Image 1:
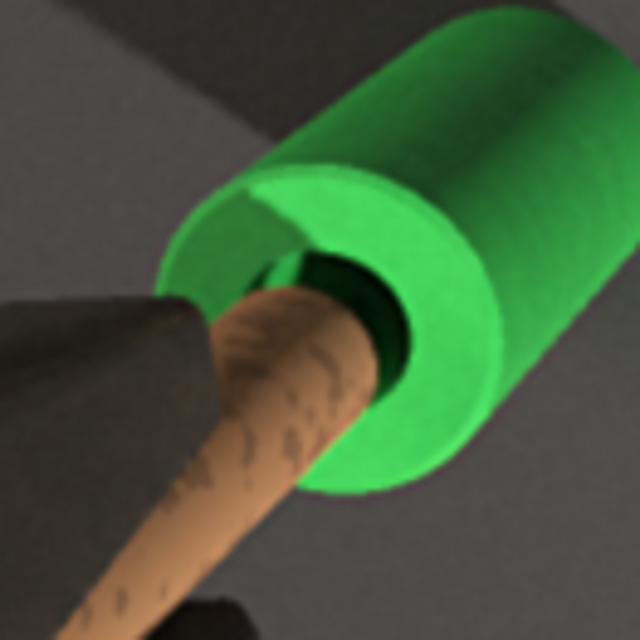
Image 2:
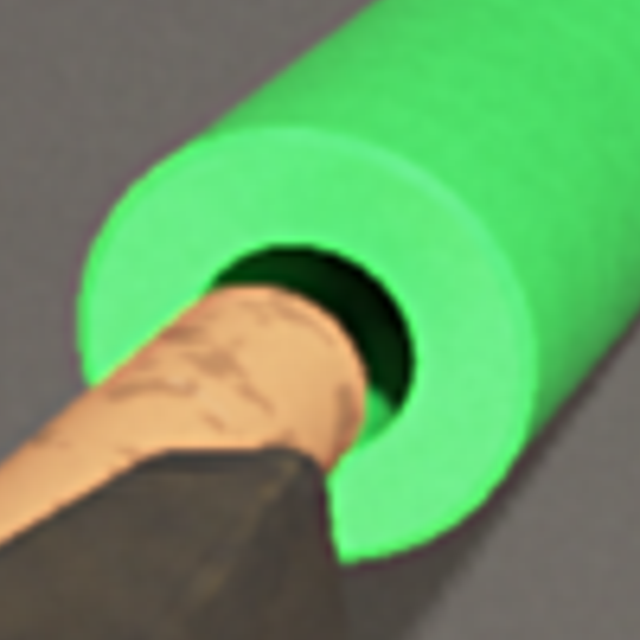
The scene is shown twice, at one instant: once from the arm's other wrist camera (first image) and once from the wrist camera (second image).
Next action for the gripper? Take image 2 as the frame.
It's lined up and straight, so guide it straight in.
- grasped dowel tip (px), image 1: [293, 364]
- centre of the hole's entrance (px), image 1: [325, 333]
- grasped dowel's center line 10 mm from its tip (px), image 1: [203, 447]
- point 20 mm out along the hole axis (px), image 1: [141, 502]
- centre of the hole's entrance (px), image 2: [303, 351]
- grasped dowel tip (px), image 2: [258, 389]
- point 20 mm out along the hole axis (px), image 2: [67, 576]
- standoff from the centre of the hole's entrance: 4.2 mm
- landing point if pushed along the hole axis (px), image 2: [302, 347]
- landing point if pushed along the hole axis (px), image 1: [328, 333]
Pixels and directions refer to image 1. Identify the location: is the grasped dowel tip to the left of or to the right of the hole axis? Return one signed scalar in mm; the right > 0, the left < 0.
0.1
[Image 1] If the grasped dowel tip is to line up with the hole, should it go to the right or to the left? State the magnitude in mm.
left, 0.1 mm
